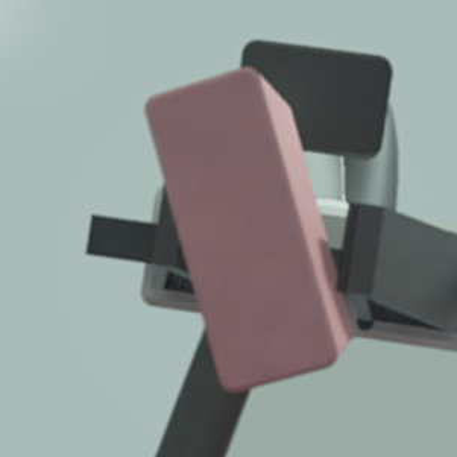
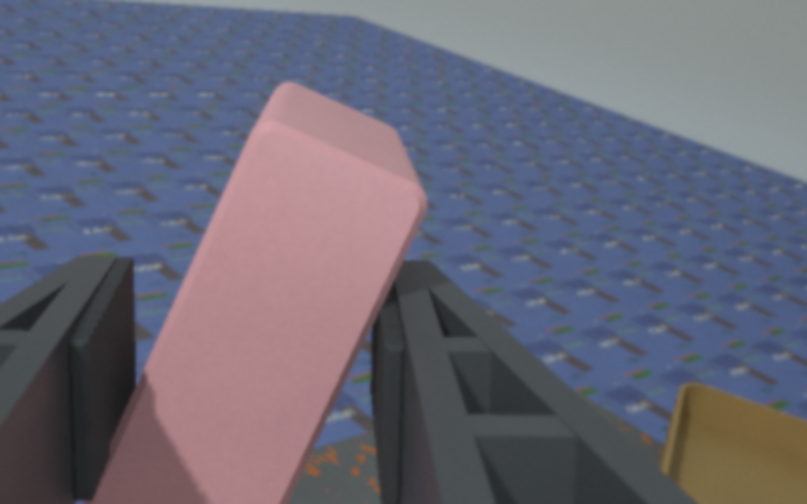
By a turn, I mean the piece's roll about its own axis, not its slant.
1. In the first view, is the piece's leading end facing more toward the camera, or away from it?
toward
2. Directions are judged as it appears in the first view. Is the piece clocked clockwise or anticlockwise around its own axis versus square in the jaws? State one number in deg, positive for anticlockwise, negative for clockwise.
24
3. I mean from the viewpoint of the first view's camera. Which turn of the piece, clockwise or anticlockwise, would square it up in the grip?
clockwise
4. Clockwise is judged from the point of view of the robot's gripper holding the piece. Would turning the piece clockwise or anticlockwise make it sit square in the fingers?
anticlockwise
